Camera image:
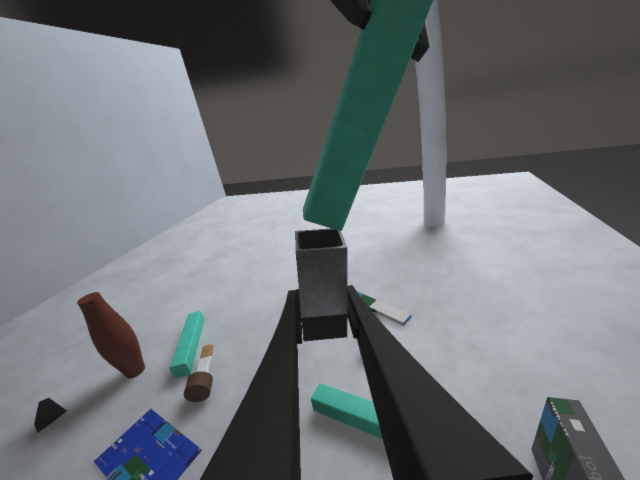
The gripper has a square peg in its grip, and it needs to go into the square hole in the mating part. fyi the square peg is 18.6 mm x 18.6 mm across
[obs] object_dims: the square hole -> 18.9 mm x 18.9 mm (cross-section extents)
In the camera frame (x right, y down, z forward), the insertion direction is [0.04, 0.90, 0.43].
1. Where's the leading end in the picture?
(321,219)
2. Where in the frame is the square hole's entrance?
(319,238)
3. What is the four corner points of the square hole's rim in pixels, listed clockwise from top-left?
(297,231), (337,228), (343,246), (298,249)
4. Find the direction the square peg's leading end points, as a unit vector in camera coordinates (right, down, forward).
[-0.32, 0.88, 0.35]
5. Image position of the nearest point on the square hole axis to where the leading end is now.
(318,228)
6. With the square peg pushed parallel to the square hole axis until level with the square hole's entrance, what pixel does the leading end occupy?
(322,229)
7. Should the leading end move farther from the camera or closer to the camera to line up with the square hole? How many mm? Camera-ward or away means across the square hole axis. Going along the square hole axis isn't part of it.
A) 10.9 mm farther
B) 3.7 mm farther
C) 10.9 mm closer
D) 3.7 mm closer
C
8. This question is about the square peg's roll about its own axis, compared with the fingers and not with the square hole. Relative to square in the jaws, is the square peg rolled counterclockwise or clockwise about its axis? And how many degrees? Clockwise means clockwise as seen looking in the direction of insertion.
15° clockwise
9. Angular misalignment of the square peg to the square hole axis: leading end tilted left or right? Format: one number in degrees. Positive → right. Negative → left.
-21
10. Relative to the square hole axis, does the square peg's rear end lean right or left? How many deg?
21° right
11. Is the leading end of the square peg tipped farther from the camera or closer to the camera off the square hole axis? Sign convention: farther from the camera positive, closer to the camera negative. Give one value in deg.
-3
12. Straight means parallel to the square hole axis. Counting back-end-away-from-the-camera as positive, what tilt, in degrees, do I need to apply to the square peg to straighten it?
-3 degrees
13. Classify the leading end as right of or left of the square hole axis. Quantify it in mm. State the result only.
1.4 mm right
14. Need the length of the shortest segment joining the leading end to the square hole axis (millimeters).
11.0
